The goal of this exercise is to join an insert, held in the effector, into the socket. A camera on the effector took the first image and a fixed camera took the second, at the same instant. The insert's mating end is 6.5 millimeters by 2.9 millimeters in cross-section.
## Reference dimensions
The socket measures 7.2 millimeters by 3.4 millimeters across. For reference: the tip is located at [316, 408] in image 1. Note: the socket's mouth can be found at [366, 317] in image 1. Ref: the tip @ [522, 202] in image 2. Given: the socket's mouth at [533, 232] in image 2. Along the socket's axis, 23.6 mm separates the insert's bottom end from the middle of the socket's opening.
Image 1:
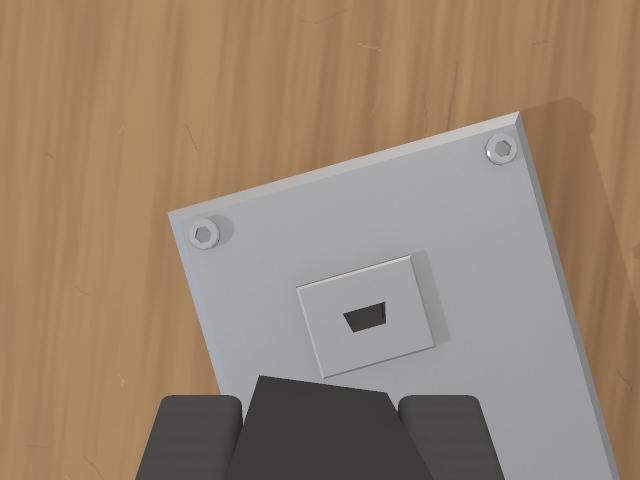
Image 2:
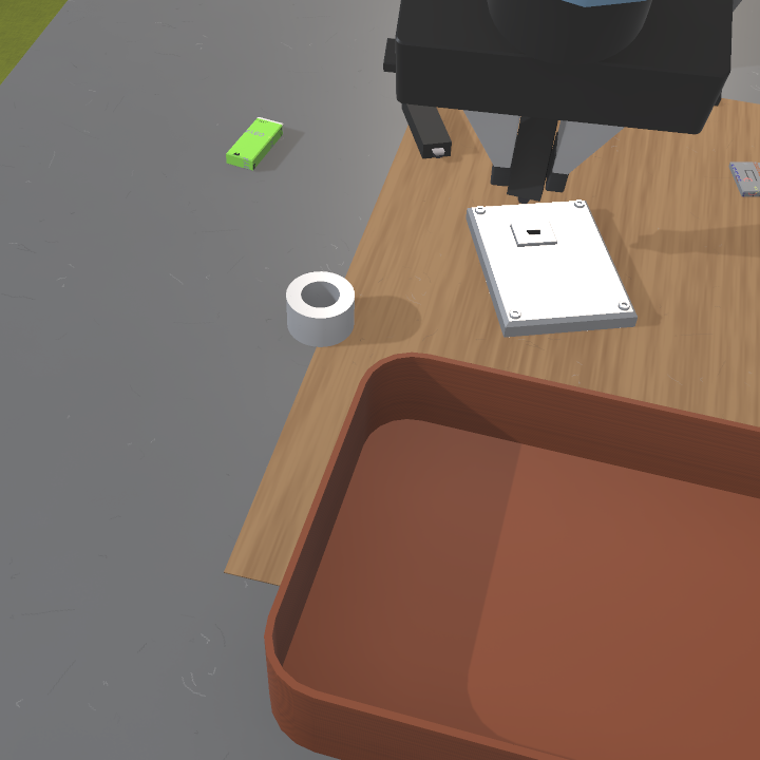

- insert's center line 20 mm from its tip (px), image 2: [530, 167]
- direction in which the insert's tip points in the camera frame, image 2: [-0.07, 0.69, 0.72]
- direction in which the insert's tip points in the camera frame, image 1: [-0.03, 0.00, 1.00]
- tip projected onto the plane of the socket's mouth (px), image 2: [516, 241]
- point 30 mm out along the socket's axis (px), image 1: [385, 356]
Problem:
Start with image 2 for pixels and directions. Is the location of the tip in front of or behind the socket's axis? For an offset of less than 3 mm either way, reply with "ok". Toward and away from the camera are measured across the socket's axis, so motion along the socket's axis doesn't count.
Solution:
in front
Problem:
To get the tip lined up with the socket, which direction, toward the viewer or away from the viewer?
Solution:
away
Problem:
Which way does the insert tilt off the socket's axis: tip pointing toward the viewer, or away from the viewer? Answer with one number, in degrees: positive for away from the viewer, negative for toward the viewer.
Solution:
-2
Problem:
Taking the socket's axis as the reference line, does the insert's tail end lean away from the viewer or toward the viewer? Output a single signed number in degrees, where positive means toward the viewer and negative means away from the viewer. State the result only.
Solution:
-2
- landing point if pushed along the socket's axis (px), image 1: [317, 367]
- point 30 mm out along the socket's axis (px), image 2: [543, 182]
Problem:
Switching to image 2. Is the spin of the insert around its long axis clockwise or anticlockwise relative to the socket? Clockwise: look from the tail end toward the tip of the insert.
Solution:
clockwise
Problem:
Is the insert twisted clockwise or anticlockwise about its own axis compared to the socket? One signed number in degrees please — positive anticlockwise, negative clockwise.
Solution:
-24
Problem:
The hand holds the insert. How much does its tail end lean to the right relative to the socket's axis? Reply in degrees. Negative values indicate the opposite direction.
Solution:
1
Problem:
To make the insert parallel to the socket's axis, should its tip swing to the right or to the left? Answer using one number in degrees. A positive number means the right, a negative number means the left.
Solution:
1
